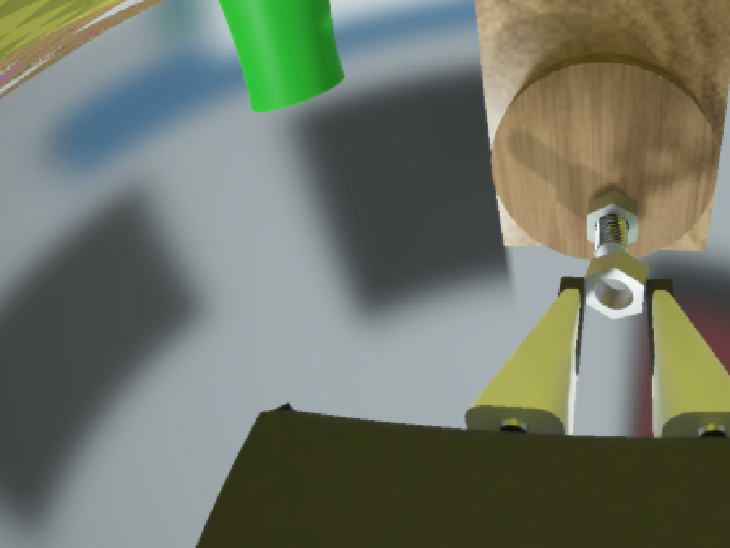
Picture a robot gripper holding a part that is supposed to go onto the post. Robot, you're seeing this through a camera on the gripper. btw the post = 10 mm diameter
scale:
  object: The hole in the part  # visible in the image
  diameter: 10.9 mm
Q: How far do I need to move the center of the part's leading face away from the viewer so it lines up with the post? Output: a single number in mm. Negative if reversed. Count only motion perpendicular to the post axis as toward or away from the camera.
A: 0.4
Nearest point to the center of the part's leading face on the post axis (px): (610, 276)
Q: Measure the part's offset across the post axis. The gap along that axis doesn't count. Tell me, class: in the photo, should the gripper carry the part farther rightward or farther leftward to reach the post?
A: It should carry it farther leftward.
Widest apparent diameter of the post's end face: 32 px
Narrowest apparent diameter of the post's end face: 25 px
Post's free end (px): (611, 255)
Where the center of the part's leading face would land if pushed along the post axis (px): (620, 254)
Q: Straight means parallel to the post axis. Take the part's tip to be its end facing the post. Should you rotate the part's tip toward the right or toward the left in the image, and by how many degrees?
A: Toward the left, 11.6°
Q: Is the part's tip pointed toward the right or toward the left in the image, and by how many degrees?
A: Toward the right, 11.6°
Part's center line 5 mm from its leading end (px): (616, 286)
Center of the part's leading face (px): (620, 275)
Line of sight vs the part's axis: 40.4 degrees
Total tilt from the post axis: 11.6 degrees
